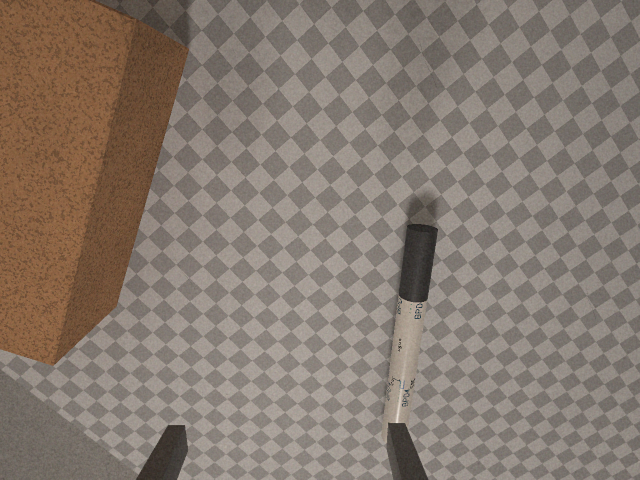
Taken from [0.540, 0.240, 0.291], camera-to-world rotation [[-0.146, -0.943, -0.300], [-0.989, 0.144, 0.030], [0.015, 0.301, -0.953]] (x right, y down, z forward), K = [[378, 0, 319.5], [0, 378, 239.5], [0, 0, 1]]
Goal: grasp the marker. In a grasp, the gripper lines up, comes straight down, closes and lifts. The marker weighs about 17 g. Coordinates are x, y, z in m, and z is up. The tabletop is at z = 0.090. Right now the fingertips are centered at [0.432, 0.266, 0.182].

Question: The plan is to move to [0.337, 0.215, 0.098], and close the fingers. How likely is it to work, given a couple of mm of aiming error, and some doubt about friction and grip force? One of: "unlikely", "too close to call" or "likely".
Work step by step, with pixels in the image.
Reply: Open fingertips: [342, 440] and [455, 439]
Their height above the table: 0.008 m
Way in: clear.
The fingers overlap it by 0.008 m from their tips.
Width at the pads: 0.015 m
Once gripped, the pads press on it about 5° from head-on.
Weight: about 17 g
Center of mass: [406, 341], 0.069 m horizontally from the middle of where it's gripped
The pads can hold that.
Answer: likely
